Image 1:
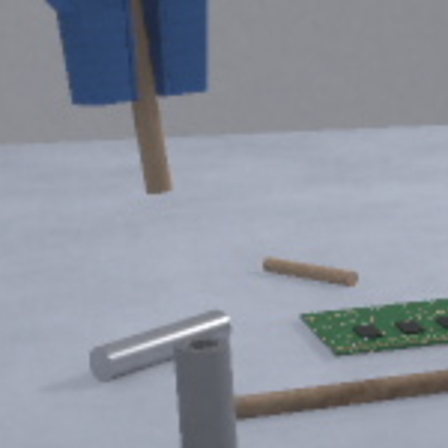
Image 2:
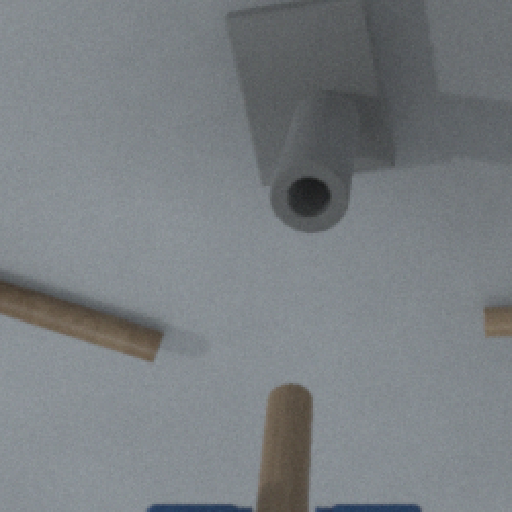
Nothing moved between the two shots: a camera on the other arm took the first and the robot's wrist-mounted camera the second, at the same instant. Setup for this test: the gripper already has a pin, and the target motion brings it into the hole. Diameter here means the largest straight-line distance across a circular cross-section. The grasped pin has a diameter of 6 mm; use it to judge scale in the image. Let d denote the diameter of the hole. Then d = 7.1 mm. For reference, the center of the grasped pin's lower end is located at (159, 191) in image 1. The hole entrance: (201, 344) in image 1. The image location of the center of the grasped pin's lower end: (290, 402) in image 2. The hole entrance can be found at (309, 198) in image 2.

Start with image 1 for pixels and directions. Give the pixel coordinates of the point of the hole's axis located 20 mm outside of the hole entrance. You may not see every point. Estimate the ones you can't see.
(195, 258)
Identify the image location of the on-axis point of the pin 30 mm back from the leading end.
(137, 61)
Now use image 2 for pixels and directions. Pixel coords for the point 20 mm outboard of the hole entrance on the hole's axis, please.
(295, 260)
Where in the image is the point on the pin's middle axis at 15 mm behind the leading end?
(283, 493)
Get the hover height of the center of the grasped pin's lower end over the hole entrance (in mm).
34 mm
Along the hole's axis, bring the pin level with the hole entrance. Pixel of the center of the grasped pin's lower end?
(314, 269)
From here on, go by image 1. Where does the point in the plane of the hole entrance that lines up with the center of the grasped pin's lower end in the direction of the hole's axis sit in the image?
(170, 333)
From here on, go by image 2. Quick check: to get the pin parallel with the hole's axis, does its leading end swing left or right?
Right
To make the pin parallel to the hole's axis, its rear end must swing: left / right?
Left
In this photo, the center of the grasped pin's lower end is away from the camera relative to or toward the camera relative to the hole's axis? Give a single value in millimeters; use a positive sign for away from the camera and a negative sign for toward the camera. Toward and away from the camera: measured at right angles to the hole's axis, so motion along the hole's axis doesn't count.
+12
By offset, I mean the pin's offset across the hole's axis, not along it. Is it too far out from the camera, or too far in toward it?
Too far out from the camera, 12 mm.
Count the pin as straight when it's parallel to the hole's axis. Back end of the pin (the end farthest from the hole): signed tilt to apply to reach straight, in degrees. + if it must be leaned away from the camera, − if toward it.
-3°
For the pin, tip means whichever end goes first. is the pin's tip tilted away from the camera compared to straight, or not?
no
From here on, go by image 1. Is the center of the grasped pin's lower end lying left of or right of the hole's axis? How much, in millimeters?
Left, 7 mm
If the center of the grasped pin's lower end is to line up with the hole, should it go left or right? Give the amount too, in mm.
Right, 7 mm
